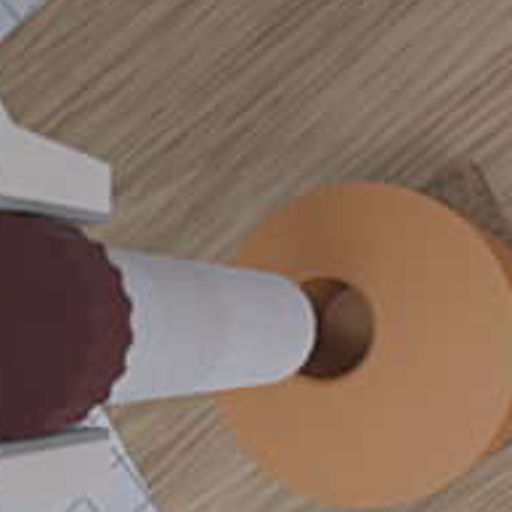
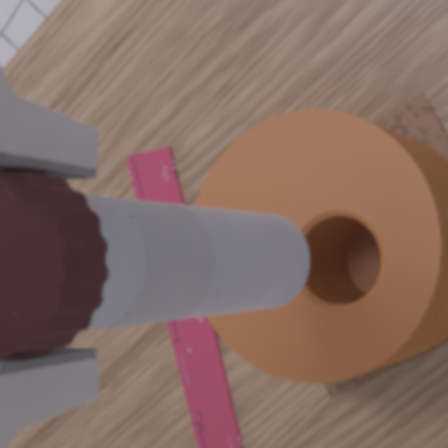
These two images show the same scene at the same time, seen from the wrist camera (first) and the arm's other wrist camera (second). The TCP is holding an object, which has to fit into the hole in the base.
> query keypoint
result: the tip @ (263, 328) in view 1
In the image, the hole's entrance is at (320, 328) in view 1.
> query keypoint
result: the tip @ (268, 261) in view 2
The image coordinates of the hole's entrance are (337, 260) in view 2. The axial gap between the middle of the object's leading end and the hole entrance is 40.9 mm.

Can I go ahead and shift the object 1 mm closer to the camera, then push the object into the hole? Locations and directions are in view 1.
Not yet. That move goes the wrong way. Shift the object 1 mm farther from the camera. Then guide it straight in.
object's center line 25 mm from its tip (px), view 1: (213, 327)
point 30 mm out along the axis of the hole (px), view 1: (277, 328)
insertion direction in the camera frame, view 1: [0.24, 0.01, 0.97]
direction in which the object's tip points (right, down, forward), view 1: [0.24, 0.01, 0.97]
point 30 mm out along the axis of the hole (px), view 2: (292, 260)
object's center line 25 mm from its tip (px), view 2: (215, 261)
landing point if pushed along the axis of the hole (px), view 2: (333, 260)
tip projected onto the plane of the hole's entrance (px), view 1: (325, 328)
